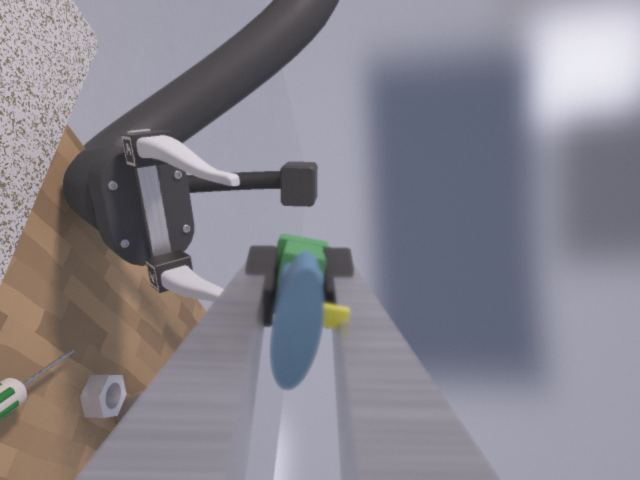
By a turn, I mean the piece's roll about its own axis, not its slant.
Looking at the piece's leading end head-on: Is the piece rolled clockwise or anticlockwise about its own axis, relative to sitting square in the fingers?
Anticlockwise
